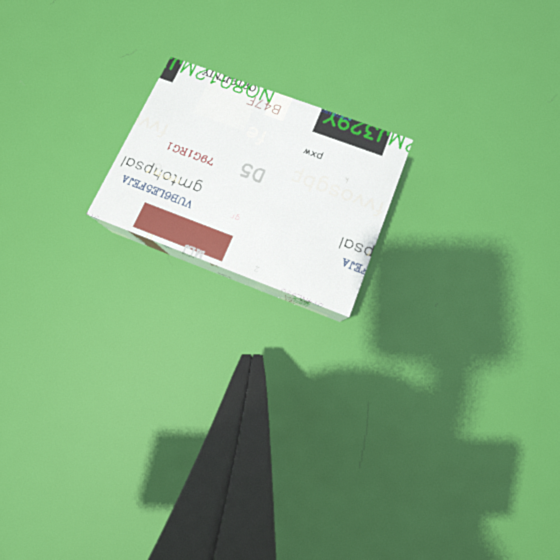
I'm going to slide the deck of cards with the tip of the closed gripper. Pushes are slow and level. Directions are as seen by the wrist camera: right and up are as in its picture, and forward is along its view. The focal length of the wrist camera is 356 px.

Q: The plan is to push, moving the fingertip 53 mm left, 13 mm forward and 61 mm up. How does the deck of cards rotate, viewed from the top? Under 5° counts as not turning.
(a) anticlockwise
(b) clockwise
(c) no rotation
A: b
